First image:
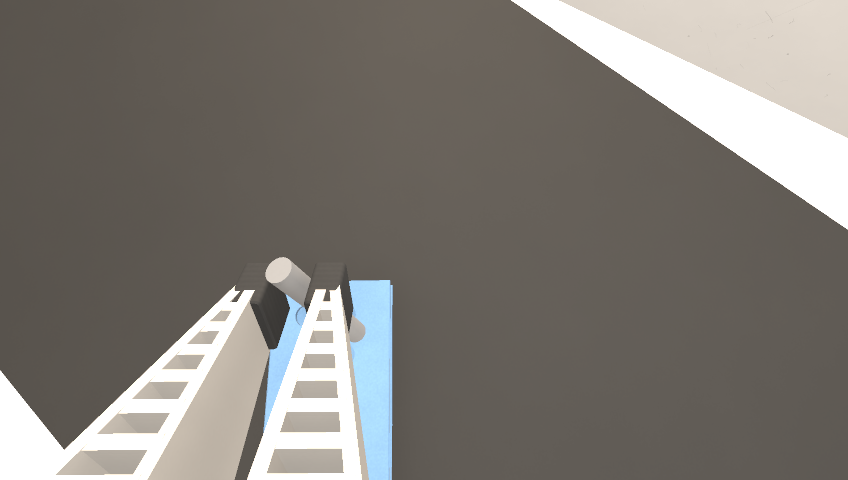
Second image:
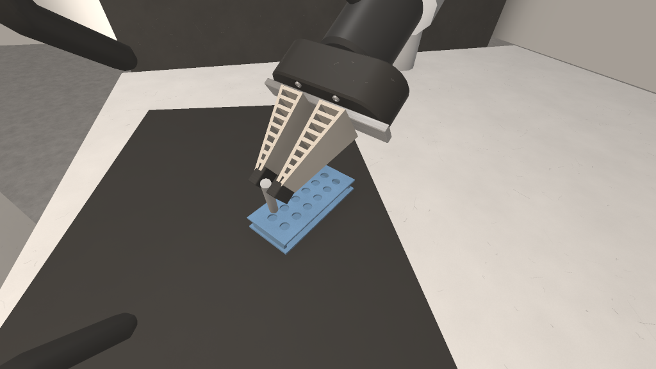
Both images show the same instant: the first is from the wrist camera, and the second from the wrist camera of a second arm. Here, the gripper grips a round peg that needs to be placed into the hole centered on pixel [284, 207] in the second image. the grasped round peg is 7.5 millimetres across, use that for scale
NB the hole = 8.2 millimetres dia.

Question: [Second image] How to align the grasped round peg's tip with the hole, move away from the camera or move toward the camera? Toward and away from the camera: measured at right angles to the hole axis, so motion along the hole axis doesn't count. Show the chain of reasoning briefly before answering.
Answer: Tip at x=273, y=209, hole at x=284, y=207
Gap along the axis ≈ 1.8 mm
Pushed straight in, it lands at x=274, y=210
Its miss has a component of 1.2 px toward the camera
Scale that way ≈ 0.85 px/mm
Offset = 1.2 / 0.85 = 1.4 mm
Answer: Away
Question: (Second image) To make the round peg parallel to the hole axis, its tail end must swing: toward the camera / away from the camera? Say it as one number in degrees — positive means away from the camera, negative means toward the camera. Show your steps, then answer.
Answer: Tip at x=273, y=209
50 mm back along its center line: x=265, y=184
If it were straight, that would be at x=267, y=163
The difference has a component of 16.7 px toward the camera
At about 0.9 px/mm, that's 16.7 / 0.9 = 18.6 mm
Its tail end leans asin(18.6 / 50) = 22° that way, so its tip points away from the camera
Answer: +22
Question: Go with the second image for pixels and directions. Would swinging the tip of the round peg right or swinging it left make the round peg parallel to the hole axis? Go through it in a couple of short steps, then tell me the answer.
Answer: Tip at x=273, y=209
50 mm back along its center line: x=265, y=184
If it were straight, that would be at x=267, y=163
The difference has a component of 3.4 px left
At about 1.45 px/mm, that's 3.4 / 1.45 = 2.3 mm
Its tail end leans asin(2.3 / 50) = 3° that way, so its tip points right
Answer: Left
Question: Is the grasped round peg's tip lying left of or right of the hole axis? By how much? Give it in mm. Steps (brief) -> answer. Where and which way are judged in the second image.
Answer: Tip at x=273, y=209, hole at x=284, y=207
Gap along the axis ≈ 1.8 mm
Pushed straight in, it lands at x=274, y=210
Its miss has a component of 10.6 px left
Scale that way ≈ 1.18 px/mm
Offset = 10.6 / 1.18 = 9.0 mm
Answer: Left, 9.0 mm
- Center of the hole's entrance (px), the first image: x=343, y=354
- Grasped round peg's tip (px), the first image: x=356, y=332
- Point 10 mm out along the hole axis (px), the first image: x=337, y=355
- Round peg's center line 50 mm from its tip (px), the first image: x=280, y=271
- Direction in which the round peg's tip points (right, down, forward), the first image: [0.26, 0.51, 0.82]
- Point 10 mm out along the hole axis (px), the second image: x=283, y=199
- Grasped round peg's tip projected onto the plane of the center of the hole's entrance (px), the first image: x=356, y=332
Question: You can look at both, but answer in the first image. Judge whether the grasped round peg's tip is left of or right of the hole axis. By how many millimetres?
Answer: Right, 4.5 mm
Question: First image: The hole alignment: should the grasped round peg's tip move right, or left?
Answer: Left
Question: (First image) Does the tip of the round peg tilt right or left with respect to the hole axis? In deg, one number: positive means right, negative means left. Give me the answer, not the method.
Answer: +15
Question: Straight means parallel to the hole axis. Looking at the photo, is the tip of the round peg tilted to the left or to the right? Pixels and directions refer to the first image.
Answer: To the right.
